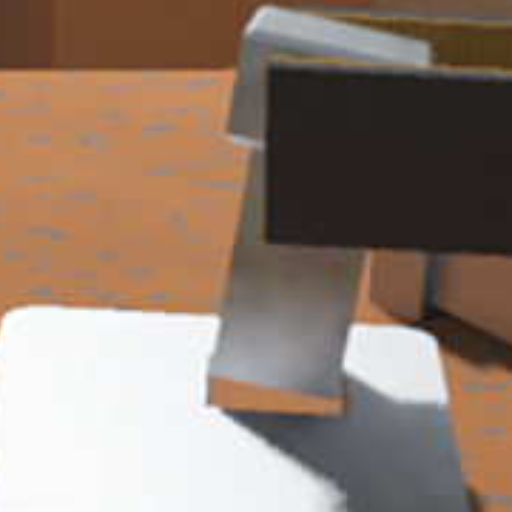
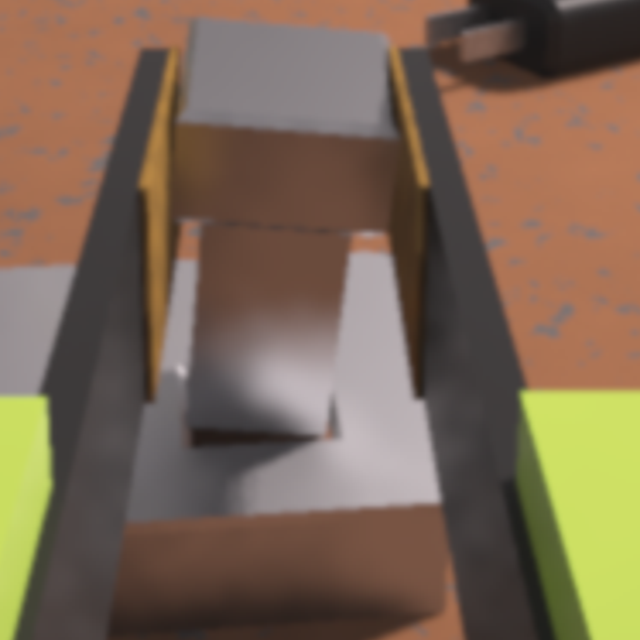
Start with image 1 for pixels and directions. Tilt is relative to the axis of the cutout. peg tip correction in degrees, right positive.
7.9

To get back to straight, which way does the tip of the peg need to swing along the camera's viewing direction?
Away from the camera

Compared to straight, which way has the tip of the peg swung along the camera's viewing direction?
Toward the camera

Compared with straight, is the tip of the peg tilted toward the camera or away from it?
The tip is tilted 4.6° toward the camera.
